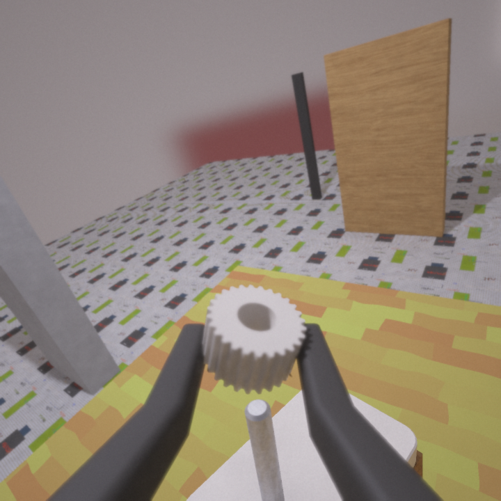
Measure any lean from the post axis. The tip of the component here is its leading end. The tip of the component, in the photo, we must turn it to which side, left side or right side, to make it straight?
right
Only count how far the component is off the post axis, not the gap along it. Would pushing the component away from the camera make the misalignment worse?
No
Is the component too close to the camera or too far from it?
Too close
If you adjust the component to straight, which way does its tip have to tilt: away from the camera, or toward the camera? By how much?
Toward the camera, 12.0 degrees
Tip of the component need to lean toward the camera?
Yes
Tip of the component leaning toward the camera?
No
